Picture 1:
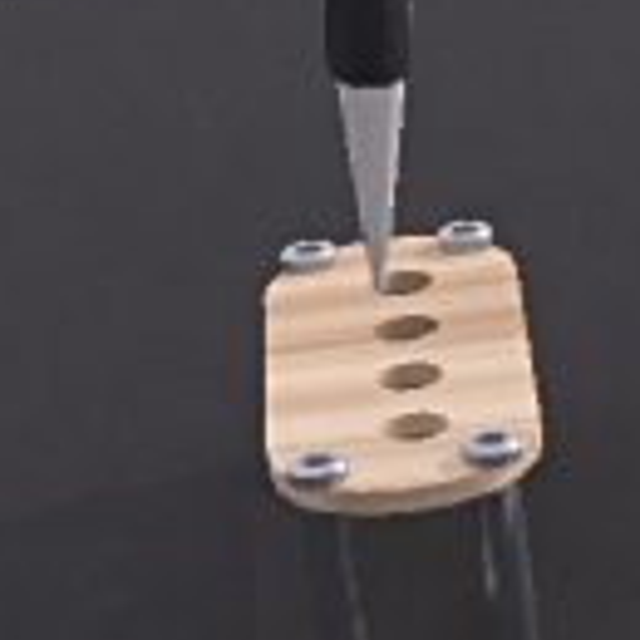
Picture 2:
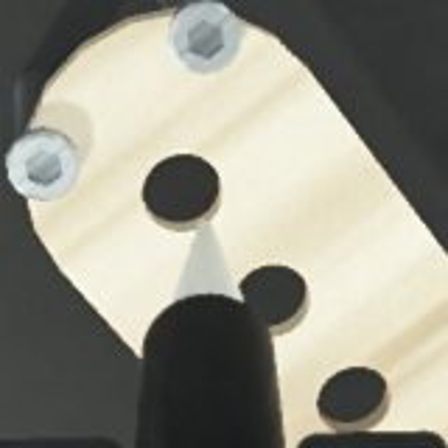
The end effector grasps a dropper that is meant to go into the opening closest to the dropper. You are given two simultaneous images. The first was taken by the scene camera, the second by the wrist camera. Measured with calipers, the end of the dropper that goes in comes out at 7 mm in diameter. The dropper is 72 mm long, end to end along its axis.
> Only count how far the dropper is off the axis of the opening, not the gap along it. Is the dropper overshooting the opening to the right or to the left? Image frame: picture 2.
right
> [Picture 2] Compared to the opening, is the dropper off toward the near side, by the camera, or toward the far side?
Toward the near side, 3 mm.
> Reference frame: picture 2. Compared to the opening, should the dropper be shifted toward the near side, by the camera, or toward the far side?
Toward the far side, 3 mm.
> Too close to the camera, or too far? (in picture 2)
Too close.
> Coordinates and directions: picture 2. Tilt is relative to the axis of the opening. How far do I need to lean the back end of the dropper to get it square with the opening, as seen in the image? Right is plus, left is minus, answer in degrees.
5.9°
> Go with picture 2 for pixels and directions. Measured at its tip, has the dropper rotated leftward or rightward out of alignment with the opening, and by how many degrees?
Rightward, 5.9°
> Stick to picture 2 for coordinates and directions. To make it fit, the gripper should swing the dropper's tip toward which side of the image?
Left
